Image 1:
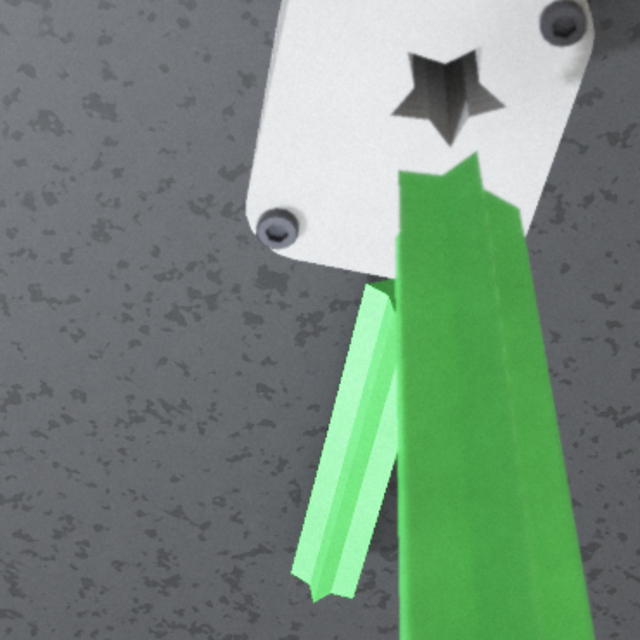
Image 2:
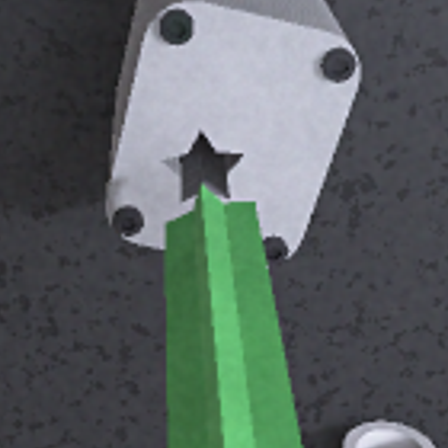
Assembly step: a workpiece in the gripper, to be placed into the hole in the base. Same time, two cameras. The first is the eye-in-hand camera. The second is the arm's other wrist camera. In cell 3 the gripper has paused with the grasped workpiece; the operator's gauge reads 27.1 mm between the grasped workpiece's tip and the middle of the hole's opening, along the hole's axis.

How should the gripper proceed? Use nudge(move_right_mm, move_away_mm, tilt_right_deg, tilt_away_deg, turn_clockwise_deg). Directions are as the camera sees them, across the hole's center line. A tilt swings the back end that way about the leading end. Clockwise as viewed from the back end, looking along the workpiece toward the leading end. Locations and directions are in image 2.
nudge(-0.7, 1.9, 0, -1, 11)
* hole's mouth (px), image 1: (447, 94)
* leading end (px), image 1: (451, 206)
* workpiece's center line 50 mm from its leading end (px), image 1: (475, 477)
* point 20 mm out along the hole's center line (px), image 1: (453, 164)
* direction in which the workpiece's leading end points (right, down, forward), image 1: [0.00, -0.53, 0.85]
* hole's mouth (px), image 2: (203, 170)
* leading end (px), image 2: (213, 224)
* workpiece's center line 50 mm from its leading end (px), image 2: (232, 411)
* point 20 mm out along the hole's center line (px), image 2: (208, 215)
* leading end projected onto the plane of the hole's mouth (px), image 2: (205, 161)
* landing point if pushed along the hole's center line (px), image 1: (443, 106)
